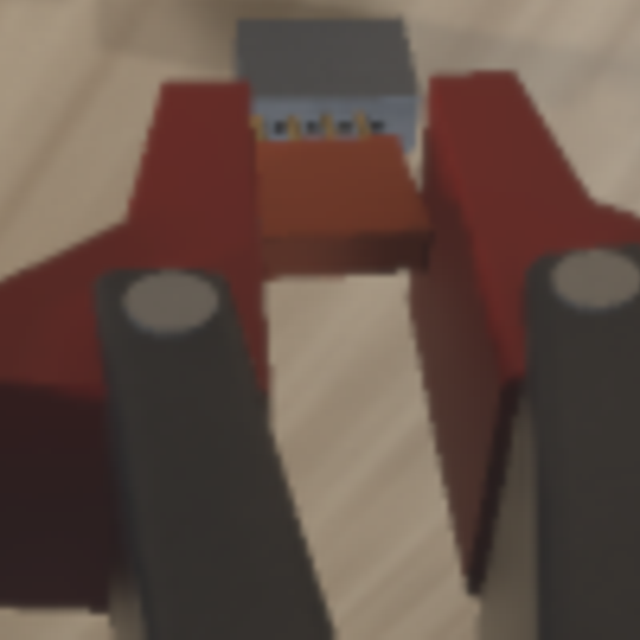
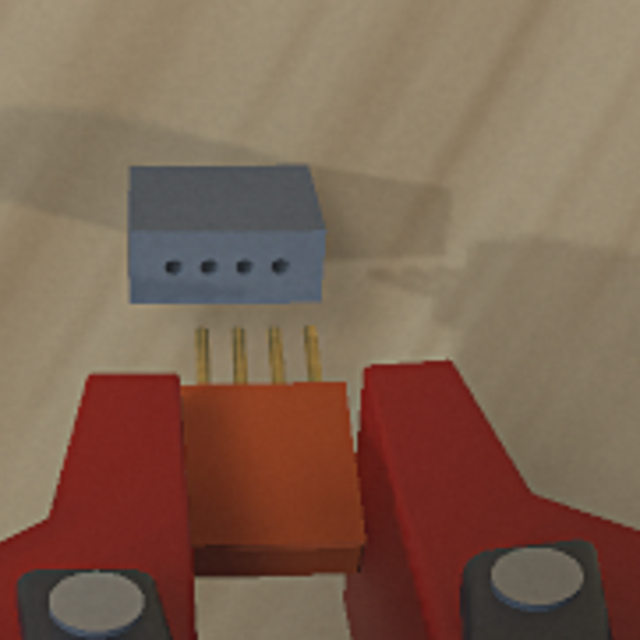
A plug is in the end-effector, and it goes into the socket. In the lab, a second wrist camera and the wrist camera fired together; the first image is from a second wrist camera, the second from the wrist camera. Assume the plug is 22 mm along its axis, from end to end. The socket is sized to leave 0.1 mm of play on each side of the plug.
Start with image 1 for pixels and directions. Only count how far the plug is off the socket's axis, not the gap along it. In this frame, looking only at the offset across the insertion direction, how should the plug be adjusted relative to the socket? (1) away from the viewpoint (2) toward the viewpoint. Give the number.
1
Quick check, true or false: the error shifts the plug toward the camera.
True
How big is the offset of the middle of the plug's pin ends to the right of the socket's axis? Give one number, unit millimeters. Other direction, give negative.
-1.4
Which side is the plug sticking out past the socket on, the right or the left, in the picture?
left
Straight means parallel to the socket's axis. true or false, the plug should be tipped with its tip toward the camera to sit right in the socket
true
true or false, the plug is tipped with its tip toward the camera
false
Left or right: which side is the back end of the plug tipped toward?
Right
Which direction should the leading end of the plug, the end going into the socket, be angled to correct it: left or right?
right
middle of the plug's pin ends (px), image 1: (308, 119)
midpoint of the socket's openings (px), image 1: (328, 128)
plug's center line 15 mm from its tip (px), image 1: (331, 210)
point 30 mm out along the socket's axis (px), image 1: (364, 403)
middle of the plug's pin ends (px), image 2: (256, 331)
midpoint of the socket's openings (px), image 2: (227, 268)
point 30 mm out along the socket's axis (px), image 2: (263, 516)
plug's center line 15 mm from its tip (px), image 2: (267, 486)
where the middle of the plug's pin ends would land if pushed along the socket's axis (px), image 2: (252, 309)
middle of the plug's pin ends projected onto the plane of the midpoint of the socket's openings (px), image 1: (306, 94)
